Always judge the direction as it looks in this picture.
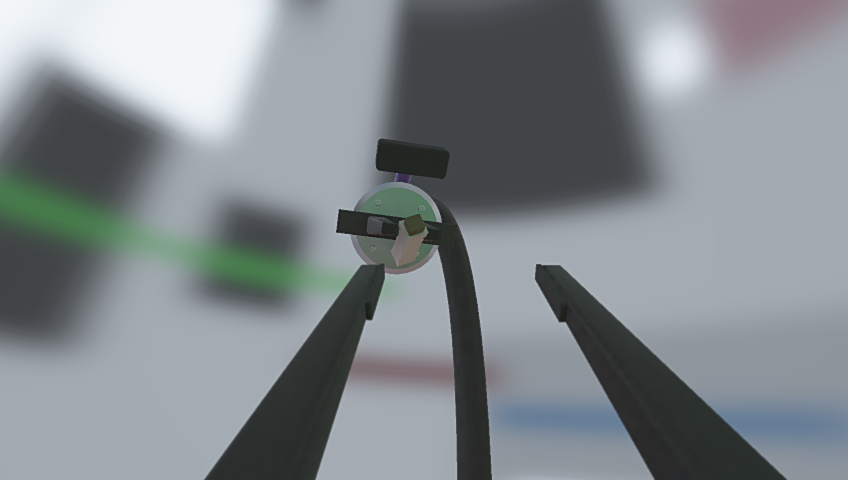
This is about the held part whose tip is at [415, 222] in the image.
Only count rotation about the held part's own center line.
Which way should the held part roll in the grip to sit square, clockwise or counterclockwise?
clockwise
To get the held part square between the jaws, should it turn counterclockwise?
no
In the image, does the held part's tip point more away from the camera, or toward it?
toward
